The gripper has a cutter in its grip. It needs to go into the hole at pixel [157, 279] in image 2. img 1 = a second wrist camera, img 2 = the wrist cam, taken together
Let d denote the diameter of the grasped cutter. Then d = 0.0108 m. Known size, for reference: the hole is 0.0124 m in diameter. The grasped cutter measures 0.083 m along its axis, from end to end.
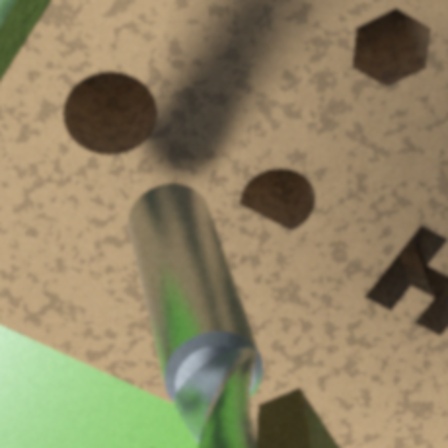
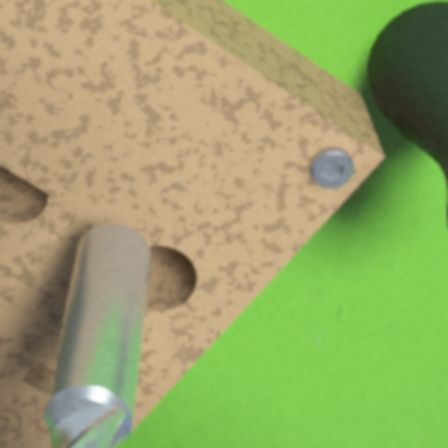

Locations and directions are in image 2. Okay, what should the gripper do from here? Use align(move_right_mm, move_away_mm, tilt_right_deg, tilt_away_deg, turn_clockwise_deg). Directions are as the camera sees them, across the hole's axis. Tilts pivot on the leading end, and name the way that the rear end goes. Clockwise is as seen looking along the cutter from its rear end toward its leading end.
align(6.4, 11.0, 5, -3, 0)
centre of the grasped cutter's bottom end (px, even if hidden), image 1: (168, 216)
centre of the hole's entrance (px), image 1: (110, 113)
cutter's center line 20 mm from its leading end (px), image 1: (191, 296)
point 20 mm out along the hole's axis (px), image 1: (113, 190)
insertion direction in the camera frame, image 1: [-0.10, -0.45, 0.89]
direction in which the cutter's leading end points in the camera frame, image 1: [-0.18, -0.39, 0.90]
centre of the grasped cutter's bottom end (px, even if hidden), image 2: (115, 250)
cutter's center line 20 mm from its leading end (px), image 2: (101, 336)
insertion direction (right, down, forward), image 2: [0.04, -0.53, 0.85]
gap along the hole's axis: 9.0 mm
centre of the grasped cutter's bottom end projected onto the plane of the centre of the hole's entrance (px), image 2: (115, 219)
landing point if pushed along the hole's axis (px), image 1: (164, 182)

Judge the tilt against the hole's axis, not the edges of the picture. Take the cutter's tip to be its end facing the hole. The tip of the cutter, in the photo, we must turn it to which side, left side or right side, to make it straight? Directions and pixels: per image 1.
right
